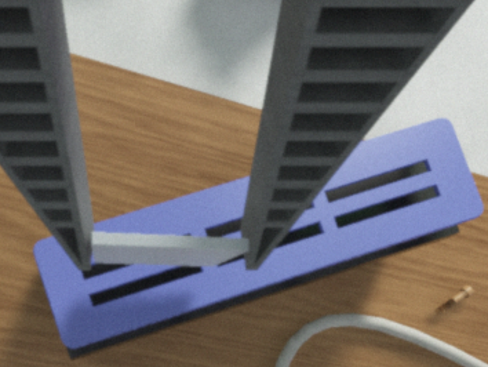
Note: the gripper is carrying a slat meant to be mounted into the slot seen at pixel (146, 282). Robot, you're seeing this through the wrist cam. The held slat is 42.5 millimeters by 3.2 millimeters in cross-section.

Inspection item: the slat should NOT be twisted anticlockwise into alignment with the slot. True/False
False

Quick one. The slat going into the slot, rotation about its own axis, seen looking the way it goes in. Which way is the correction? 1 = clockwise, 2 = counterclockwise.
2

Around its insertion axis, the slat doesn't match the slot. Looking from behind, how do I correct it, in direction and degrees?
Counter-clockwise by 19°

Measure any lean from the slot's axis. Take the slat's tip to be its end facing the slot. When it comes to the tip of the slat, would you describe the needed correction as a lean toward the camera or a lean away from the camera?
Toward

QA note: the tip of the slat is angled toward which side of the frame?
Left

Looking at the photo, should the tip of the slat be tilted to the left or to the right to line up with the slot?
To the right.

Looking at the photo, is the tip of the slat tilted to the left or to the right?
To the left.

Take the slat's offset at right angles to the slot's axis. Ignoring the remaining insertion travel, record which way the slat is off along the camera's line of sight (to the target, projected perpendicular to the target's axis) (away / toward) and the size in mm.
Away, 6 mm

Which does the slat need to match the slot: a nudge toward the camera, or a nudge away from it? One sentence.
It needs a nudge toward the camera.

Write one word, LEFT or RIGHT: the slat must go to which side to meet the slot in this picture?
LEFT

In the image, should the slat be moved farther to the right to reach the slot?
No

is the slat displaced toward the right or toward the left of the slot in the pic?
toward the right
